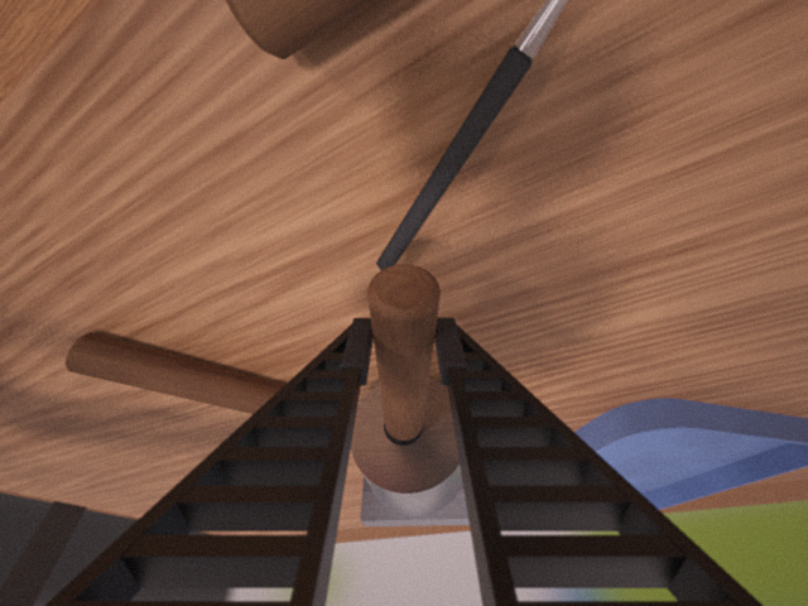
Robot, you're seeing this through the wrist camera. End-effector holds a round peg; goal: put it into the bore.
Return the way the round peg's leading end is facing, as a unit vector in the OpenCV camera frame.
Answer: [0.00, 0.60, 0.80]

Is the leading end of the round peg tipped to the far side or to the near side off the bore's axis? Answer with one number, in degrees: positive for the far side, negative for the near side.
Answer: +7

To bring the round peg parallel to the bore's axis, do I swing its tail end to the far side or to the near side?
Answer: Far side

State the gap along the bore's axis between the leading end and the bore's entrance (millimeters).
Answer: 1.2

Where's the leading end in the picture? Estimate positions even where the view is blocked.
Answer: [403, 421]

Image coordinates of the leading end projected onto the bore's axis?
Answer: [403, 424]

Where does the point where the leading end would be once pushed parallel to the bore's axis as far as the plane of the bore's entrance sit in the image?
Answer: [404, 422]

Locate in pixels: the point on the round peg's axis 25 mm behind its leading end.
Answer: [403, 403]

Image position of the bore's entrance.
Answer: [403, 425]

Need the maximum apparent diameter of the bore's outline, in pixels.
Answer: 41

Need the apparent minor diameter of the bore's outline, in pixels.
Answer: 38

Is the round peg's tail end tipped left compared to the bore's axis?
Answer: No

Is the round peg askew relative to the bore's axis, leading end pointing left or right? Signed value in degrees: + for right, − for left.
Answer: -5
